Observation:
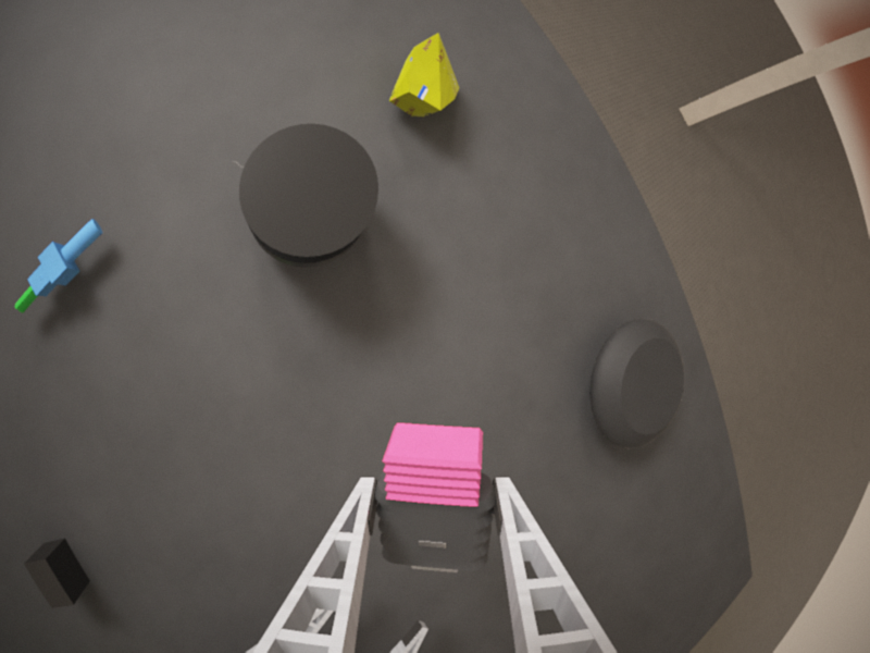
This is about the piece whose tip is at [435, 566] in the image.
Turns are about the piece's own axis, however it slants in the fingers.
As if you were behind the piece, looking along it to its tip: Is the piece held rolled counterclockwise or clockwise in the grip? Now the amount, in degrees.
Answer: clockwise, 7 deg
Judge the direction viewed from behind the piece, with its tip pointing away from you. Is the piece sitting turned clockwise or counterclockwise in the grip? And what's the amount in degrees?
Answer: clockwise, 7 deg
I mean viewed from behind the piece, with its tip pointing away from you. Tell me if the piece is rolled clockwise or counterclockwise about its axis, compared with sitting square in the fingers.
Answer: clockwise
